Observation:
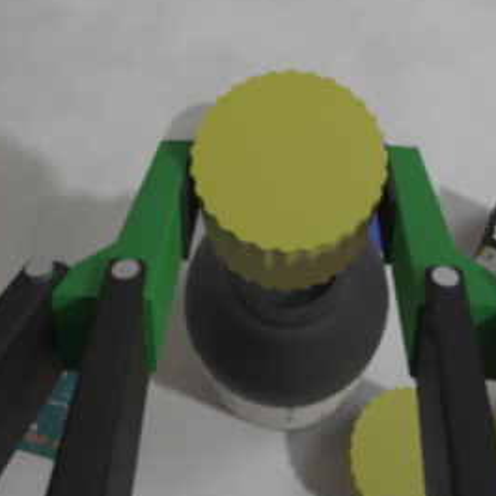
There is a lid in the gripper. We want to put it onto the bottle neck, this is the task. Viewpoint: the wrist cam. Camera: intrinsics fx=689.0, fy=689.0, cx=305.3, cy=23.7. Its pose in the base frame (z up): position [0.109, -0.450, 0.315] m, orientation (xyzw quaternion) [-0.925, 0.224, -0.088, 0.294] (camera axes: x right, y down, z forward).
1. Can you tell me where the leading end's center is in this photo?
[288, 202]

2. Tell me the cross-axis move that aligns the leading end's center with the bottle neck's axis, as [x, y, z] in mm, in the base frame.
[-0.8, -2.6, 0.0]

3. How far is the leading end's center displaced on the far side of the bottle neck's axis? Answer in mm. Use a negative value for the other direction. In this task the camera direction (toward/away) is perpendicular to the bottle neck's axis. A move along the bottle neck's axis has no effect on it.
2.7

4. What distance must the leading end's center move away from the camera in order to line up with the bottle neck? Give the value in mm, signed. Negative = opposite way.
-2.7

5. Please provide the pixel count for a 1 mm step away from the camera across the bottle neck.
3.4

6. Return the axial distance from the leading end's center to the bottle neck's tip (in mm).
33.3

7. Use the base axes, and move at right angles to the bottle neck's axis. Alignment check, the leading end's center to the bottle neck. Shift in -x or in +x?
-x

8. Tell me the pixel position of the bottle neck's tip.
[288, 253]

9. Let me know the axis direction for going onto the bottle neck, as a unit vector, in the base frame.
[0.00, 0.00, -1.00]

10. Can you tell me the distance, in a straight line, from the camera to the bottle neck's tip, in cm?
21.4 cm

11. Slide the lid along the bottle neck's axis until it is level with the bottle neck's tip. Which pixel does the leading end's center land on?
[286, 244]

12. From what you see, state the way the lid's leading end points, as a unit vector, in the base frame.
[0.00, 0.00, -1.00]

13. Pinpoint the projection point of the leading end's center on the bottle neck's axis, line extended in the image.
[289, 213]

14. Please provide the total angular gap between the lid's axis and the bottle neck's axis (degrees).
0
